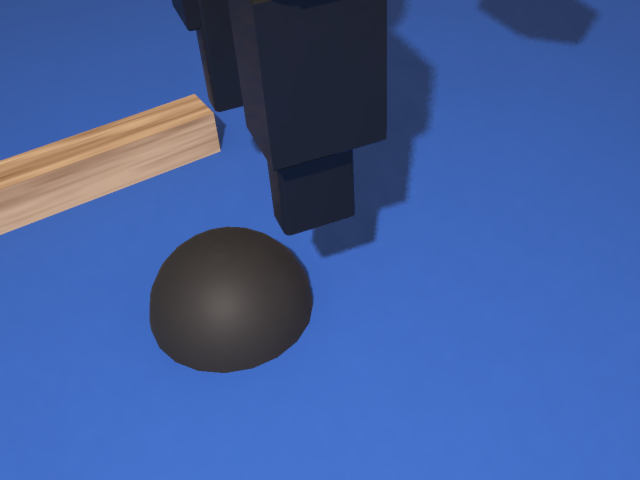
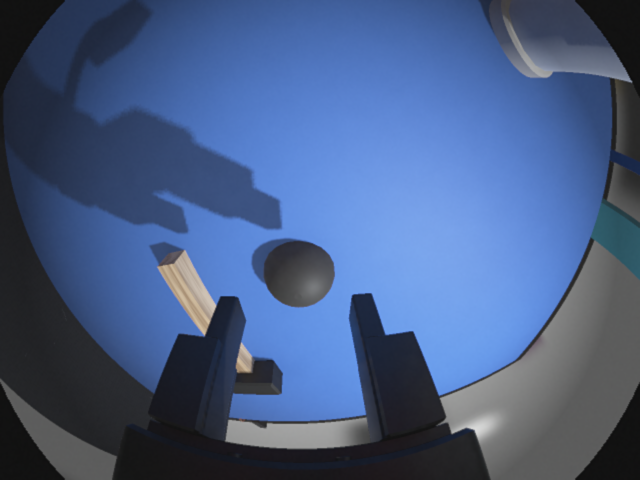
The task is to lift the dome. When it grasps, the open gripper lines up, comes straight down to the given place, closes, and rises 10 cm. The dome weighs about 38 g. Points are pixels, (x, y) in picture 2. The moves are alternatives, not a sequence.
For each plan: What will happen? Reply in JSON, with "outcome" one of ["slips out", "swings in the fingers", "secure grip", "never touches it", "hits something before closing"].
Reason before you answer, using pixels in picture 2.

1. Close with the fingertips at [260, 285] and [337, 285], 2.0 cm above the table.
Way in: clear.
The fingers overlap it by 1.1 cm from their tips.
They meet a corner or a slope.
That's too steep for friction to hold.
Answer: {"outcome": "slips out"}

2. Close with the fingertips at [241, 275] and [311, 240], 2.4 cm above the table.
Way in: clear.
Between the pads: nothing. They close 0.2 cm short of it.
Answer: {"outcome": "never touches it"}
